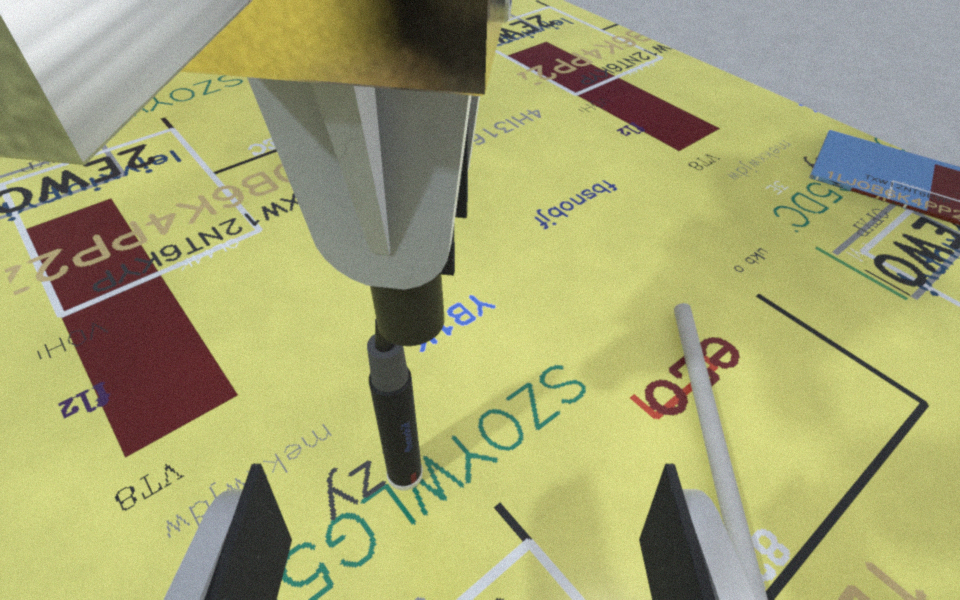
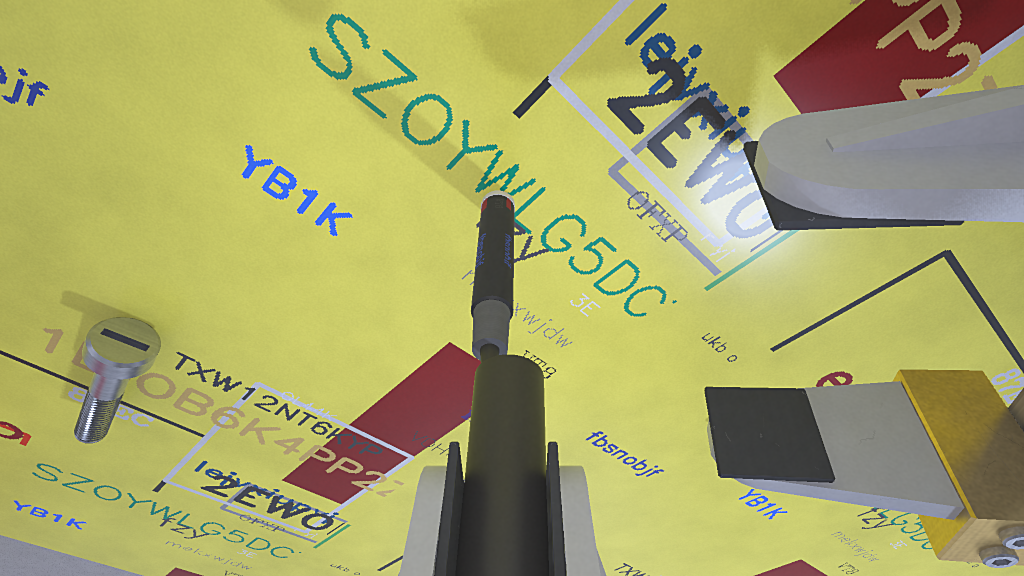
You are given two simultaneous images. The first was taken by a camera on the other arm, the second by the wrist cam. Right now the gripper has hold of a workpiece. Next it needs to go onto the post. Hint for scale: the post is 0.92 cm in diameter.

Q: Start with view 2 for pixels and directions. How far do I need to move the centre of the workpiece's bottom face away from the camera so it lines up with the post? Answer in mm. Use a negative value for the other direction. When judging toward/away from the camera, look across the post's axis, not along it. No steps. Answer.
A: 8
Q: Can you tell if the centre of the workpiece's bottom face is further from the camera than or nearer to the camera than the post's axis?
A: nearer
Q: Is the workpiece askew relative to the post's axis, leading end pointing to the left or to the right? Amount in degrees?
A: 1° right
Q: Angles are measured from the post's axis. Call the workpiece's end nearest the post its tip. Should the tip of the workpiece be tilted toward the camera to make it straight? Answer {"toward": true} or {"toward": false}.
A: {"toward": false}
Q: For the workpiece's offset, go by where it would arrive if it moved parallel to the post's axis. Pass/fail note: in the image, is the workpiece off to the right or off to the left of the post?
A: Off to the right
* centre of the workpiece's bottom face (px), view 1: (411, 321)
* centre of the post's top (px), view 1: (381, 320)
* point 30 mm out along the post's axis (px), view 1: (364, 213)
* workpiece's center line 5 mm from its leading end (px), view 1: (409, 304)
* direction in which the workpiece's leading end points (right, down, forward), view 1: [0.00, 0.69, 0.72]
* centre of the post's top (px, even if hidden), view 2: (488, 378)
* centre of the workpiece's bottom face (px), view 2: (509, 376)
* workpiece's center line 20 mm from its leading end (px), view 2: (506, 467)
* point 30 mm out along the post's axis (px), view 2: (480, 508)
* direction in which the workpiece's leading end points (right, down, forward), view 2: [0.01, -0.66, 0.75]
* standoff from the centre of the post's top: 7 mm
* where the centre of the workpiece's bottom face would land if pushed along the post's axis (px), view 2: (509, 352)
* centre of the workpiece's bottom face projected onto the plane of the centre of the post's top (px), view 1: (413, 341)
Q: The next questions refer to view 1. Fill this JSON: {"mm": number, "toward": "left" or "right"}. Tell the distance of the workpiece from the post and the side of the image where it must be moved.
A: {"mm": 6, "toward": "left"}
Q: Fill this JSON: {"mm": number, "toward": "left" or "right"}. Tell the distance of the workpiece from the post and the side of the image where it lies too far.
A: {"mm": 6, "toward": "right"}
